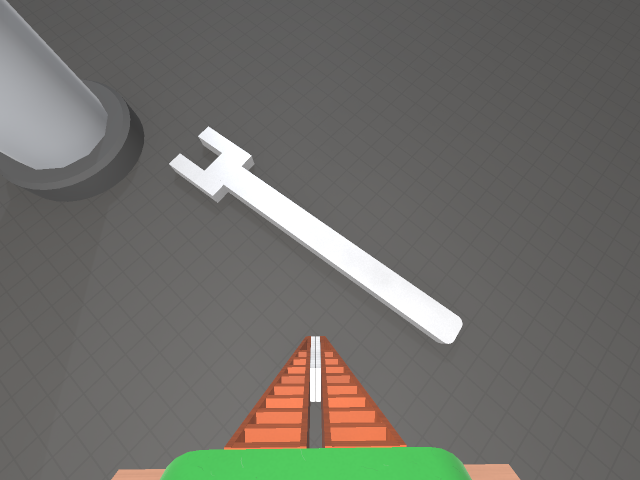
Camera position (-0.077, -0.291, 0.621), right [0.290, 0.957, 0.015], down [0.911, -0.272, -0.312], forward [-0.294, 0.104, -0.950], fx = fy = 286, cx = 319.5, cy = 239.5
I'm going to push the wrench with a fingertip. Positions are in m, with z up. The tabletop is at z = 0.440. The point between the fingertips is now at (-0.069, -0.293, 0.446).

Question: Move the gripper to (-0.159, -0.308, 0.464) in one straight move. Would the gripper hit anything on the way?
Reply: No.
